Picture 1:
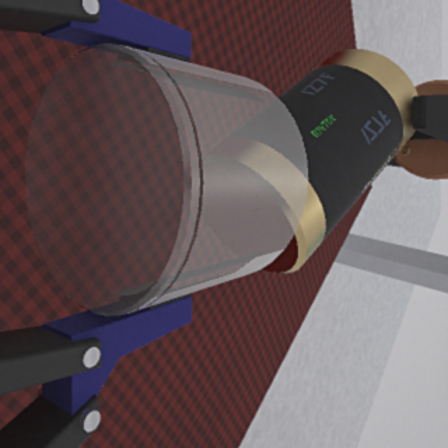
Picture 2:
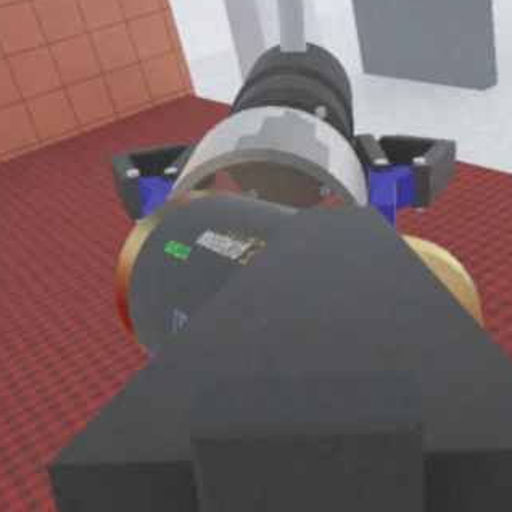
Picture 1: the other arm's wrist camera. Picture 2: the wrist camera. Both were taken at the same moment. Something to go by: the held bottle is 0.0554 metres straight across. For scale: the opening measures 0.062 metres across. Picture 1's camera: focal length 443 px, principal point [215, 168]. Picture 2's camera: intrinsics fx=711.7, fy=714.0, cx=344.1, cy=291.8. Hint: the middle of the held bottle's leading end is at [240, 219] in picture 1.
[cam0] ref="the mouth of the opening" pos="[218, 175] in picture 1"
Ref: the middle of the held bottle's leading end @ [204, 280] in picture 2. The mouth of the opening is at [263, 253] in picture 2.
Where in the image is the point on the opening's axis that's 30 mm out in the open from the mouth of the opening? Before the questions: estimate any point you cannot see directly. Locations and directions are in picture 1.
[265, 174]

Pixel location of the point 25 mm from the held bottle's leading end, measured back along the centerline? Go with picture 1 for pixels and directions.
[279, 182]

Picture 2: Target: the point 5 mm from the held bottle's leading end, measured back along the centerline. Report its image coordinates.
[210, 283]

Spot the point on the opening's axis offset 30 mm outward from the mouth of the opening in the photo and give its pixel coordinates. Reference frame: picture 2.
[253, 298]

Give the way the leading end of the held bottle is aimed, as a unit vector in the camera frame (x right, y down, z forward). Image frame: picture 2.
[-0.54, -0.21, 0.82]

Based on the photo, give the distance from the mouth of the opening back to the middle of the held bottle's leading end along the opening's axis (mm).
15

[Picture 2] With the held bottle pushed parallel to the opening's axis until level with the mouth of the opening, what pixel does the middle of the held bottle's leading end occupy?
[212, 258]

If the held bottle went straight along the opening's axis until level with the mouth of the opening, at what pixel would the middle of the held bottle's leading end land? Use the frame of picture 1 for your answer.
[215, 223]

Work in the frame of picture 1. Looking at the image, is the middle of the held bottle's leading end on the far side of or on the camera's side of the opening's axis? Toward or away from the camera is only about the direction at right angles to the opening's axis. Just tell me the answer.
Far side

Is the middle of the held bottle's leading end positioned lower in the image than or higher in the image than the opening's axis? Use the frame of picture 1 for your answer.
Lower

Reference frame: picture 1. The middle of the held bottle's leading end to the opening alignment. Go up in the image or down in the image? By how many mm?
17 mm up

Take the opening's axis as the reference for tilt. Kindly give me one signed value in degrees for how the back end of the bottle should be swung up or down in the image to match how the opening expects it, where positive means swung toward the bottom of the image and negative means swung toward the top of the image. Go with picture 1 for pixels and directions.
+31°

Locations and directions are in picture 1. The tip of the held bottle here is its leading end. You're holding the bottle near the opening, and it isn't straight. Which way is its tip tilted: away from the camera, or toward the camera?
away

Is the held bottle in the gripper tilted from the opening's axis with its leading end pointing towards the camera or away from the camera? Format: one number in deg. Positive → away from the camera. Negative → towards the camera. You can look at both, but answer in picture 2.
24
